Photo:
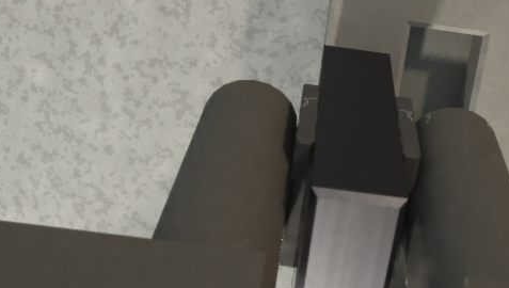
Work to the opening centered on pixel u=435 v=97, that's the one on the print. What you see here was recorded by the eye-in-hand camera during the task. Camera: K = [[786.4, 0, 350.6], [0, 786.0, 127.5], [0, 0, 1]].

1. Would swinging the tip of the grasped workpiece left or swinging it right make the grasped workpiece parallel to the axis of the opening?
left
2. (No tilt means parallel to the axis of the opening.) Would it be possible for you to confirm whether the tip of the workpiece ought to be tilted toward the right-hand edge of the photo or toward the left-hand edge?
It ought to be tilted toward the left-hand edge.
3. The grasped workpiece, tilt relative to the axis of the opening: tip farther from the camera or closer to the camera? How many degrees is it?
closer, 8°
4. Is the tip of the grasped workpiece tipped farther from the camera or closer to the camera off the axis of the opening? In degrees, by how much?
closer, 8°
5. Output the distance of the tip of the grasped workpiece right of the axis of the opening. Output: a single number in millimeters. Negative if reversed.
-13.5
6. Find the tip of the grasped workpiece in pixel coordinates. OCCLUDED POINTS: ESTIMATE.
(347, 106)
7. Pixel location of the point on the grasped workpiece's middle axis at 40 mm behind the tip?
(346, 260)
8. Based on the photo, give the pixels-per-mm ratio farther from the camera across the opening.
6.1
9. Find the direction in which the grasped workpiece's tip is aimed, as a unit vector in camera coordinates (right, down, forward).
[0.00, -0.44, 0.90]
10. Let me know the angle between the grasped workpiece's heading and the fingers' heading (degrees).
0°
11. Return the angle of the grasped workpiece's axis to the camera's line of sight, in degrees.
24°
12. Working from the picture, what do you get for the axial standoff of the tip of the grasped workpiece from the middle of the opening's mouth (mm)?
2.8 mm
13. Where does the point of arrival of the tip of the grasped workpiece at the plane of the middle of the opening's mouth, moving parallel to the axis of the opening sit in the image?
(347, 101)
